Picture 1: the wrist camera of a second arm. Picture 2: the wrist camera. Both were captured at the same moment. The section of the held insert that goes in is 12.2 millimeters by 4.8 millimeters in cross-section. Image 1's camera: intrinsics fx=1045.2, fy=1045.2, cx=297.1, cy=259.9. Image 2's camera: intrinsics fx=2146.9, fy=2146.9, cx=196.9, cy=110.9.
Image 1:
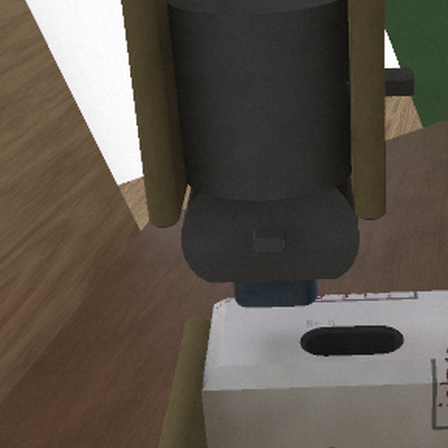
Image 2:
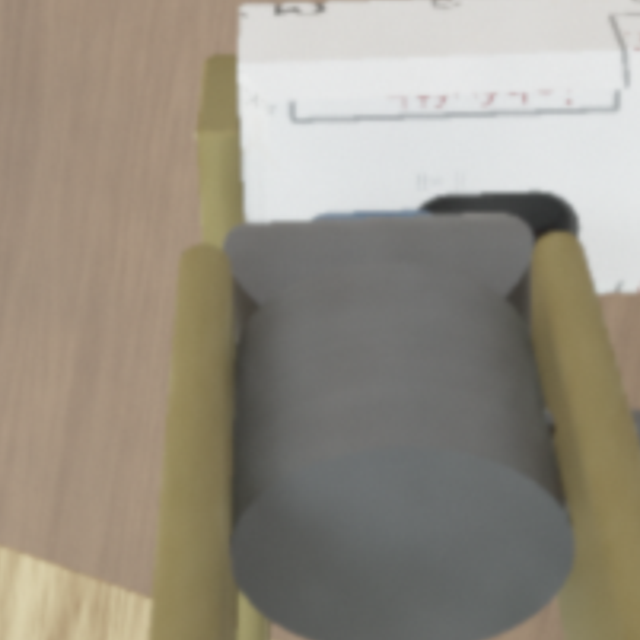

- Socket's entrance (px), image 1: (351, 340)
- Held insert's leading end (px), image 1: (276, 298)
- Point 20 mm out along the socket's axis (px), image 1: (348, 216)
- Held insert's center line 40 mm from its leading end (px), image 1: (259, 28)
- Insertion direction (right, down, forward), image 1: [0.05, 0.87, 0.48]
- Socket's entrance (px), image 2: (493, 231)
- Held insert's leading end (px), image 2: (371, 234)
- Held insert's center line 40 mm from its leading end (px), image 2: (397, 515)
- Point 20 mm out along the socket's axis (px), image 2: (517, 349)
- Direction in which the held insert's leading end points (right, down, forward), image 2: [0.03, -0.42, 0.91]
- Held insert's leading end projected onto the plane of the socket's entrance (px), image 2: (368, 204)
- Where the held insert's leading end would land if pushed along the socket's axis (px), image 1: (278, 331)

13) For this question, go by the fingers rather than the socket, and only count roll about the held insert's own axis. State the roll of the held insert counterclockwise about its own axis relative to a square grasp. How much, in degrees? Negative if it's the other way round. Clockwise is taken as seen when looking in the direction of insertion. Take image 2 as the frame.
0

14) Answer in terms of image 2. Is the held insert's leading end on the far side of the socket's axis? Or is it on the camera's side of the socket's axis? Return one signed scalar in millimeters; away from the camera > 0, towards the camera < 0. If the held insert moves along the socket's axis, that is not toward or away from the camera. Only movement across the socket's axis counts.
-4.3

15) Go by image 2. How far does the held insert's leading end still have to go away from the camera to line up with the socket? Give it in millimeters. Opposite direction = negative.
4.3

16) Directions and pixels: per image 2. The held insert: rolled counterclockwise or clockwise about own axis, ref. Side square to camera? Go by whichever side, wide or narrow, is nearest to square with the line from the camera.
Clockwise

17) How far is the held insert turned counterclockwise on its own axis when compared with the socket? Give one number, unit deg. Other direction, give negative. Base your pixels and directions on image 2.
0

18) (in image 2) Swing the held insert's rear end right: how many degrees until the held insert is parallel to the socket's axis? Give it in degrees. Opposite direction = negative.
0

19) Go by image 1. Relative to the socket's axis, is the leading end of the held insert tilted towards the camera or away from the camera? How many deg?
0 degrees

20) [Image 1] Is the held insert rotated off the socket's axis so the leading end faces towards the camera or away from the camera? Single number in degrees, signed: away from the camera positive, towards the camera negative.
0
